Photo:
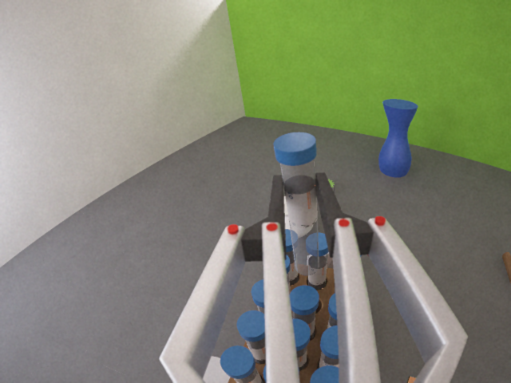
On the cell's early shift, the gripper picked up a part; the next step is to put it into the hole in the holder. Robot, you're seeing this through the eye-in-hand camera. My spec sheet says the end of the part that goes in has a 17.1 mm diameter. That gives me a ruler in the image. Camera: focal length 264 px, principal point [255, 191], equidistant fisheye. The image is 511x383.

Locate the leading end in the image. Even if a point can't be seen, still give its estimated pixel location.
[307, 266]
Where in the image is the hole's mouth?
[311, 304]
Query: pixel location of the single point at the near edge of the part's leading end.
[307, 275]
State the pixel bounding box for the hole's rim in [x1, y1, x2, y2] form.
[300, 296, 321, 313]
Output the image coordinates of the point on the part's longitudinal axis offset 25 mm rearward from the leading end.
[305, 244]
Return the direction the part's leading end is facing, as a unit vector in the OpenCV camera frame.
[0.19, 0.79, 0.59]
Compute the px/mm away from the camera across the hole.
0.9
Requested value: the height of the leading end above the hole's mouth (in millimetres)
60
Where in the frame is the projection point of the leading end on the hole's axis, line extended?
[312, 262]
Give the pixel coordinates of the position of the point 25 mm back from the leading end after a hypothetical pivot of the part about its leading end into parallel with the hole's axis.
[306, 242]
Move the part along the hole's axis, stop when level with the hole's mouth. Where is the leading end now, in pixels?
[307, 308]
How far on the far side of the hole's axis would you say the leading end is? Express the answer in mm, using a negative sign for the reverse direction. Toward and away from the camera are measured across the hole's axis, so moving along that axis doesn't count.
-4
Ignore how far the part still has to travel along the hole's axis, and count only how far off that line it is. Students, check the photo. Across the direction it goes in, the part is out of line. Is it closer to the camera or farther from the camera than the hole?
Closer
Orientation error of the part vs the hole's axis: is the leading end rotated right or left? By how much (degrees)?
2° right
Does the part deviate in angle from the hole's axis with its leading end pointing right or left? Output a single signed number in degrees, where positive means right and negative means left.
2
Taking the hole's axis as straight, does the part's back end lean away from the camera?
no
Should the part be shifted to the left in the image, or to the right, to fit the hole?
It should be shifted to the right.
